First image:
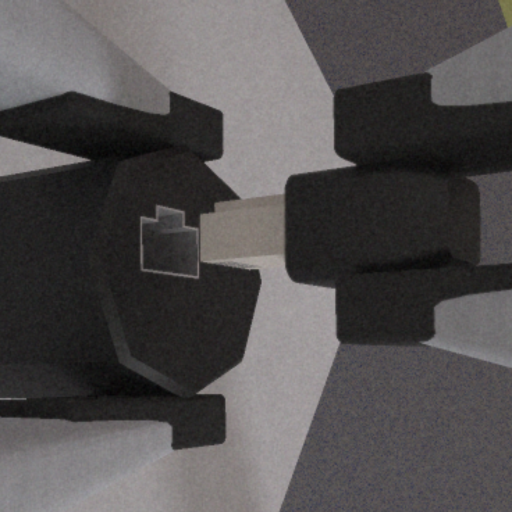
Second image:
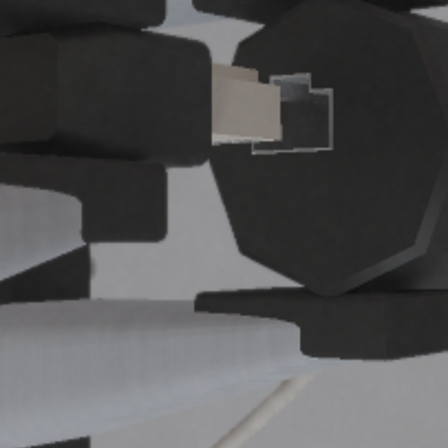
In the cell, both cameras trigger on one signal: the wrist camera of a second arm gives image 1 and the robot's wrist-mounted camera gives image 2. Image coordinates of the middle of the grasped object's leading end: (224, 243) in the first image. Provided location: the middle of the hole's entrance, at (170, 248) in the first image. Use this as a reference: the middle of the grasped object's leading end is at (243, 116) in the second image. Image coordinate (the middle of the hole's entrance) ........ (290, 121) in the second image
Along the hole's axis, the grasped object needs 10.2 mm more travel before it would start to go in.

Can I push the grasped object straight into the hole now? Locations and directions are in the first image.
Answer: Yes. It's lined up and straight, so slide it straight in.
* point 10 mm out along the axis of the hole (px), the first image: (223, 243)
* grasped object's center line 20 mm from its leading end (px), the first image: (344, 231)
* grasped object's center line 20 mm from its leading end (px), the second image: (134, 103)
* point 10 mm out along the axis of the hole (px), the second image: (244, 116)
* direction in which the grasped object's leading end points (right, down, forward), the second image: [0.51, 0.03, 0.86]
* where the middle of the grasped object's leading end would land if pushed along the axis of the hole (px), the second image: (290, 121)
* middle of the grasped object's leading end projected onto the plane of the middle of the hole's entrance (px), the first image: (170, 248)
